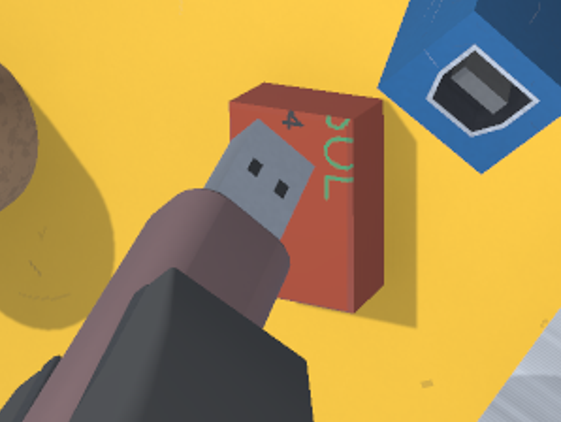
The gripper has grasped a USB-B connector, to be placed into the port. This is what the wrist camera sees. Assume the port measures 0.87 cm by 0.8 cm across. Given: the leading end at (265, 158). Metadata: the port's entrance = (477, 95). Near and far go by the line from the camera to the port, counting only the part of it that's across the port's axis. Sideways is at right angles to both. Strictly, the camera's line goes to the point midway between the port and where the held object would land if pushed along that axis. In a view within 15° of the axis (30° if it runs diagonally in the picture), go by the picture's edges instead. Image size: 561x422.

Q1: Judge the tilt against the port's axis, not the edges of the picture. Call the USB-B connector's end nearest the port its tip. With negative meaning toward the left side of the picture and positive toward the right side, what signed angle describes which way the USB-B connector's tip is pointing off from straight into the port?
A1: +2°

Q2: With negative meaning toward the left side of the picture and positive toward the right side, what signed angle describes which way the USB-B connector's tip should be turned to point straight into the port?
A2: -2°

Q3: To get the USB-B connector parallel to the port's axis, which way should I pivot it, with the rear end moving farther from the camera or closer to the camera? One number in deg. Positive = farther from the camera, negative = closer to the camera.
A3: +1

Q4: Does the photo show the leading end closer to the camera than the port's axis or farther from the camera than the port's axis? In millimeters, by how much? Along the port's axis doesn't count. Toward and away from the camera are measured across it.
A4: 13.1 mm farther

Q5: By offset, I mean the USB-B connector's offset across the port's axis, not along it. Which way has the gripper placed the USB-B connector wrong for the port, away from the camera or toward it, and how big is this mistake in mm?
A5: Away from the camera, 13.1 mm.

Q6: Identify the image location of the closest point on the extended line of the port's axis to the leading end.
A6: (471, 120)

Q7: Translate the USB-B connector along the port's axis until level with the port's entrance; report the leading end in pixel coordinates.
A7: (276, 133)
